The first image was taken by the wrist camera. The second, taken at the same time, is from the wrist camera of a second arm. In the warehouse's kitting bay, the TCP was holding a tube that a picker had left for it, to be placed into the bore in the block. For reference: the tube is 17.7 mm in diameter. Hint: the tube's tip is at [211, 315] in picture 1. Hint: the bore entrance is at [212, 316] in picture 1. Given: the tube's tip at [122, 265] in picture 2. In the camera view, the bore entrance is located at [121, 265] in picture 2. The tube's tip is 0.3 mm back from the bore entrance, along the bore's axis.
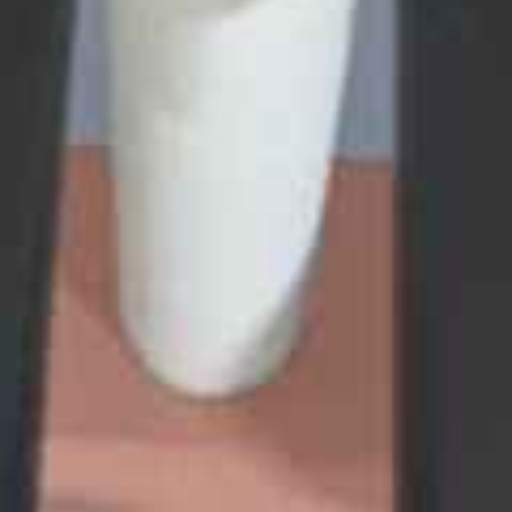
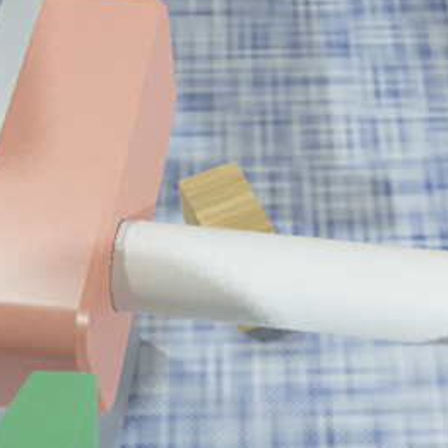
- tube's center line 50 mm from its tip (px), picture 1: [225, 89]
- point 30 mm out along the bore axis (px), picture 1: [215, 192]
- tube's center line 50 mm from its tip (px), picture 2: [383, 292]
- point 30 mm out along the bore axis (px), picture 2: [277, 280]
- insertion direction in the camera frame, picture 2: [-0.99, -0.10, 0.04]
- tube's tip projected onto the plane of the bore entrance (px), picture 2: [121, 265]
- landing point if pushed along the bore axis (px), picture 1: [211, 316]
